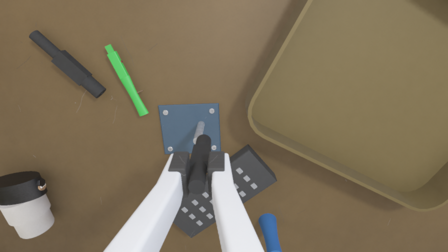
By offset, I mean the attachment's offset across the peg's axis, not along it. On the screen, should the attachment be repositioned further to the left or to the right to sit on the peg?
It should be repositioned further to the left.
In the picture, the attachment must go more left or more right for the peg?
More left
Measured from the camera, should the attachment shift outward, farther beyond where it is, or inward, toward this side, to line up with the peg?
Outward
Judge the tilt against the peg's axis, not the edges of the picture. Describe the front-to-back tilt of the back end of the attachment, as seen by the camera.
Leaning toward the camera
